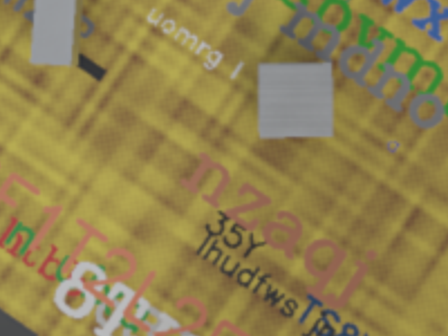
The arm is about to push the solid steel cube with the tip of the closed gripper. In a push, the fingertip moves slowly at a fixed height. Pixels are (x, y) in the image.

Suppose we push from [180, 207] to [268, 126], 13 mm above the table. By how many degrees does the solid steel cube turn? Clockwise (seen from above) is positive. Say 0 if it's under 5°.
0
